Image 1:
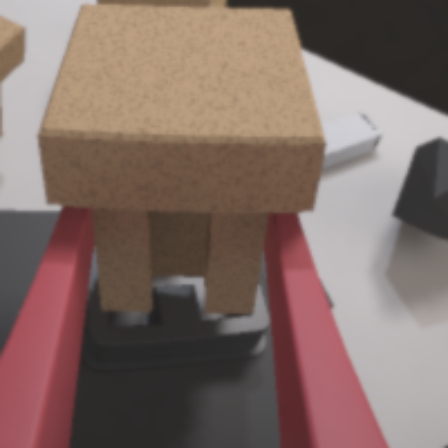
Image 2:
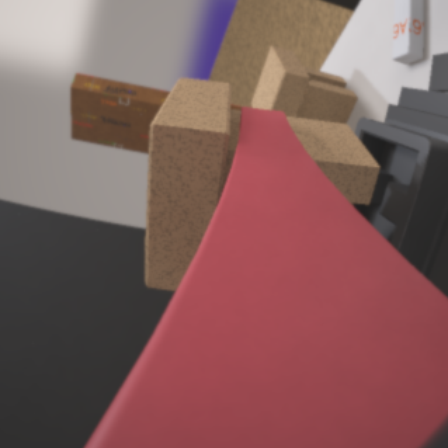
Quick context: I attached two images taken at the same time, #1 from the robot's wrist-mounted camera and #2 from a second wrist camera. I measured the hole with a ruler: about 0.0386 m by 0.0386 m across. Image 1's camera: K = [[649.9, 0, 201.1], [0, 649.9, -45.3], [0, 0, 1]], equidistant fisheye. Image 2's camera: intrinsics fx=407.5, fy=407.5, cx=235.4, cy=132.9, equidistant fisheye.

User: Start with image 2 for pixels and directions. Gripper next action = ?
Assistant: Swing the gripped H-shaped piece's rear end 3 degrees toward the top of the picture and 11 degrees nearer to the camera, pivoting on its leading end. Twist it 12 degrees anticlockwise, as seen from its rear end. Move the gripped H-shaped piece 2.1 mm toward the top of the picture and 6.6 mm further from the camera. Then slide it straight in.
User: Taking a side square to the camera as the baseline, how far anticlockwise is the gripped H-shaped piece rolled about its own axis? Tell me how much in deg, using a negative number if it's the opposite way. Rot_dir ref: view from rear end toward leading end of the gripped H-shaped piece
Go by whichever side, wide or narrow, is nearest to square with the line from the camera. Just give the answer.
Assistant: -27
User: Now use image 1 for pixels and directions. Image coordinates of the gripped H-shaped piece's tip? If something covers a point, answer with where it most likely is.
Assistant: x=178, y=258
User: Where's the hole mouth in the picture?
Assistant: x=169, y=263
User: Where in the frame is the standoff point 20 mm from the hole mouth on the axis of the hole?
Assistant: x=179, y=225
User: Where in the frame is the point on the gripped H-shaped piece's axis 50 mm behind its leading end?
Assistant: x=182, y=111
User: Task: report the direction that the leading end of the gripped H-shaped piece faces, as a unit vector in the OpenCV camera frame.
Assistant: [-0.04, 0.92, 0.38]
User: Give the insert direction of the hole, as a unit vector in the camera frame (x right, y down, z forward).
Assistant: [-0.17, 0.85, 0.51]
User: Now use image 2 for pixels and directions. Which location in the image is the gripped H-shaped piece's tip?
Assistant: x=348, y=193
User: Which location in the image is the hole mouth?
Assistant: x=372, y=191
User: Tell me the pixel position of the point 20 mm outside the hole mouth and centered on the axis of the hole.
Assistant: x=325, y=183
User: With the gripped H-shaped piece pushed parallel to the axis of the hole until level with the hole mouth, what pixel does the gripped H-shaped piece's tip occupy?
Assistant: x=381, y=198
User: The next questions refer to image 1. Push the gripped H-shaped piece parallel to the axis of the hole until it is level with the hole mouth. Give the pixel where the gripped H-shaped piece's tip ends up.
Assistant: x=171, y=283
